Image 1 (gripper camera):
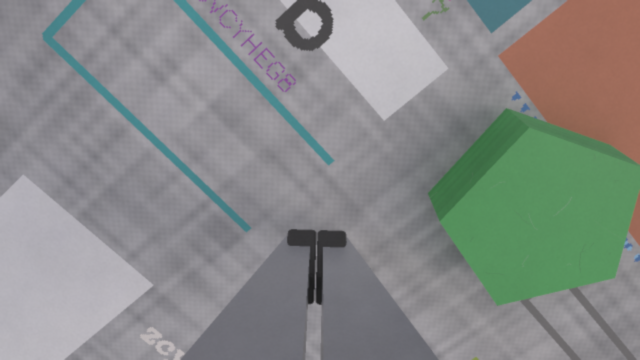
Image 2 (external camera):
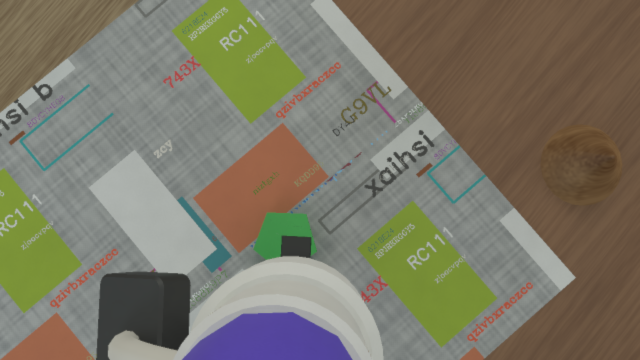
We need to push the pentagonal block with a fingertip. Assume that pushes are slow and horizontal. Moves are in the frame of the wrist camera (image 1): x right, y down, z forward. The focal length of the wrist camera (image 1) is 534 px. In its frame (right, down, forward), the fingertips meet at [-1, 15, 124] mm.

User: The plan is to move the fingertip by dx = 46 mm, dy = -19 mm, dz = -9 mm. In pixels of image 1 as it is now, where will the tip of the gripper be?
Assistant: [531, 160]

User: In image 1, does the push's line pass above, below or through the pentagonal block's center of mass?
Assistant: Above it

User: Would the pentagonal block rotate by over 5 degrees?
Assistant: Yes

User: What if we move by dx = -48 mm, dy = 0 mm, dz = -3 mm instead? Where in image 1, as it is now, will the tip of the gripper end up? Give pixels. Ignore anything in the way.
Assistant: [104, 244]

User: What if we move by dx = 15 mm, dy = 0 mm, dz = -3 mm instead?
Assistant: [381, 244]

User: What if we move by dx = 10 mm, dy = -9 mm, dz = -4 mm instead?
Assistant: [362, 203]
